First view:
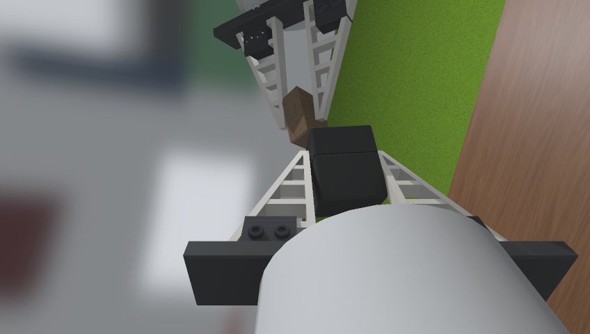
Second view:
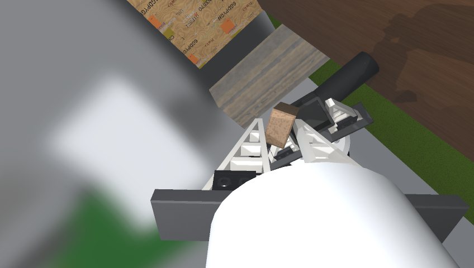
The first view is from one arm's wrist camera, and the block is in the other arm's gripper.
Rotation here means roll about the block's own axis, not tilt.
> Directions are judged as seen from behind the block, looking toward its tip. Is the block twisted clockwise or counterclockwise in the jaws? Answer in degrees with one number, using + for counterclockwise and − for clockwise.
-16

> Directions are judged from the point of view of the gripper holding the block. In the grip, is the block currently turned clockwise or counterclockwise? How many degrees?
16° clockwise

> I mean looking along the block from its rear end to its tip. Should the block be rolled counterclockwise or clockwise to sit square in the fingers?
Counterclockwise

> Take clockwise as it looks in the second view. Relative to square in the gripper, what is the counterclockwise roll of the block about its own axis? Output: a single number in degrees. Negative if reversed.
-16
